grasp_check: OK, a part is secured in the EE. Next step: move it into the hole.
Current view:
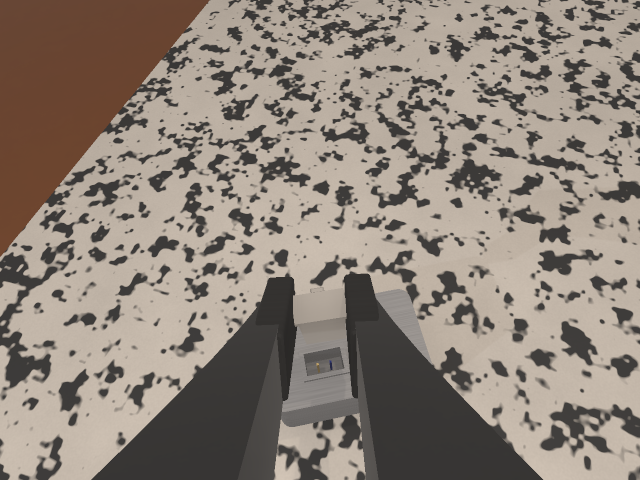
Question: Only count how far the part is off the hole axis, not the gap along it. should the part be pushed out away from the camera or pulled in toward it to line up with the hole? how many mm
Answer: pulled in toward the camera, 2.6 mm
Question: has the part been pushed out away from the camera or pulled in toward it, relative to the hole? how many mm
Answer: pushed out away from the camera, 2.6 mm
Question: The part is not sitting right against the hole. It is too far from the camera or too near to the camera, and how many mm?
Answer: Too far from the camera, by 2.6 mm.
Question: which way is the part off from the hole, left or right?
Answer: right
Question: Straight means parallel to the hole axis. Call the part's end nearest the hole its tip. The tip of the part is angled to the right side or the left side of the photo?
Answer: It is angled to the right side.
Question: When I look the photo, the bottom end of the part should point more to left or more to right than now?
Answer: left
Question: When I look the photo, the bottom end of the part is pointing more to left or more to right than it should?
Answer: right
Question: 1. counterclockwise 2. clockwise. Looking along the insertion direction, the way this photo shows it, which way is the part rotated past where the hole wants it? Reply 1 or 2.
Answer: 2
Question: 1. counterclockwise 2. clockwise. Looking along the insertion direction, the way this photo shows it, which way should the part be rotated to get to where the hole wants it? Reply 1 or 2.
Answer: 1
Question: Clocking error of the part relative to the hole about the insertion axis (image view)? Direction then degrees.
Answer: CW 3 deg
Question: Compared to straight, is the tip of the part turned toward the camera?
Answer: No
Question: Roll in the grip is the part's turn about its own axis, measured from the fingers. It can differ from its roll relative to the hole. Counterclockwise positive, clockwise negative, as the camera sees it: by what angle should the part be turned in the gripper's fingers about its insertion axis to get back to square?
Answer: -6°
